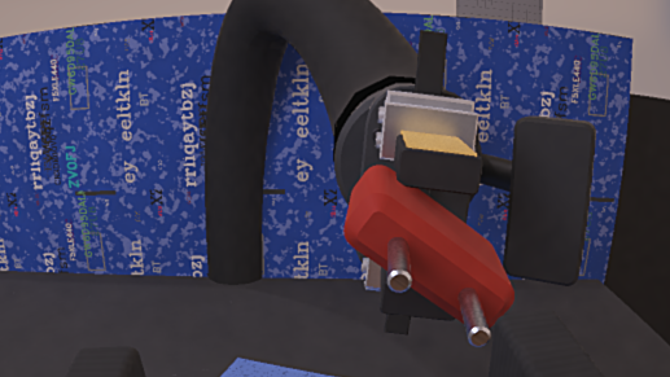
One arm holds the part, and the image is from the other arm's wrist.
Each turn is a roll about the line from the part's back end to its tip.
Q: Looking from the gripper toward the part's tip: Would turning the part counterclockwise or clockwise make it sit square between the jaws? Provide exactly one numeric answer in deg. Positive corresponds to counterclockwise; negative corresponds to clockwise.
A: -30
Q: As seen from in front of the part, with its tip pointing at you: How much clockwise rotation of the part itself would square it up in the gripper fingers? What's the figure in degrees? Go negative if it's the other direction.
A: -30
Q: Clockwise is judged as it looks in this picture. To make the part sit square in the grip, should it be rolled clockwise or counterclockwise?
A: counterclockwise
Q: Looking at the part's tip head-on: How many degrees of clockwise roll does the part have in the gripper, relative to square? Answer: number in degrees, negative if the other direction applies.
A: 30
